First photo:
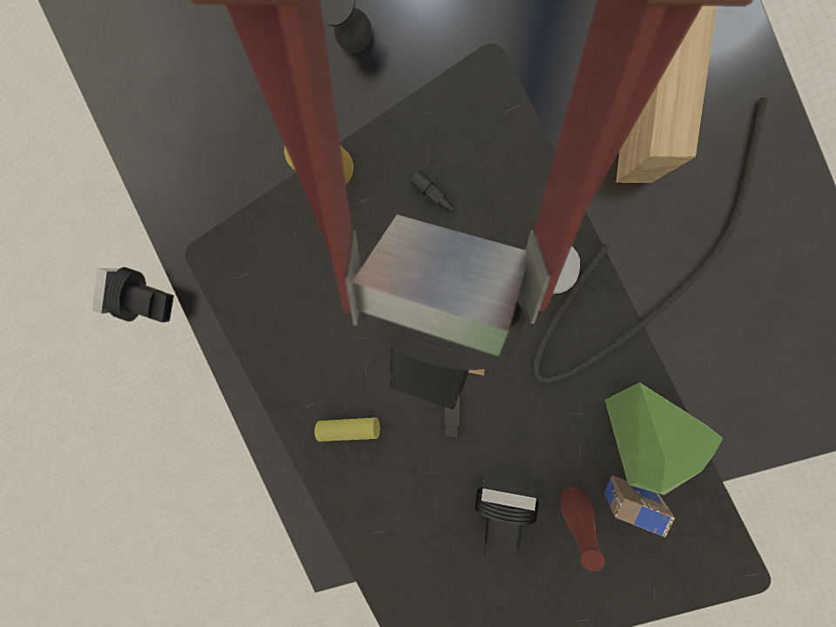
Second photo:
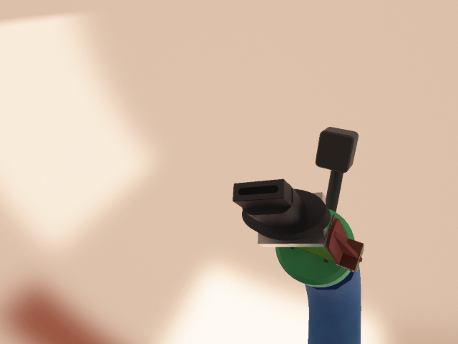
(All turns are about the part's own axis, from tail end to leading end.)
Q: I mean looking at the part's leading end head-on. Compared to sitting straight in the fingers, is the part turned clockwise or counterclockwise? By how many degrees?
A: 21° counterclockwise

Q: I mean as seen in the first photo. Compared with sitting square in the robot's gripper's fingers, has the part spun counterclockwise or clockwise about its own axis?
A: clockwise

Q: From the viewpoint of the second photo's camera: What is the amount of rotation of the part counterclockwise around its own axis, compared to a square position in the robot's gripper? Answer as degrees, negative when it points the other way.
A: 21

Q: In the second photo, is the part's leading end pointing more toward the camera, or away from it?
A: toward
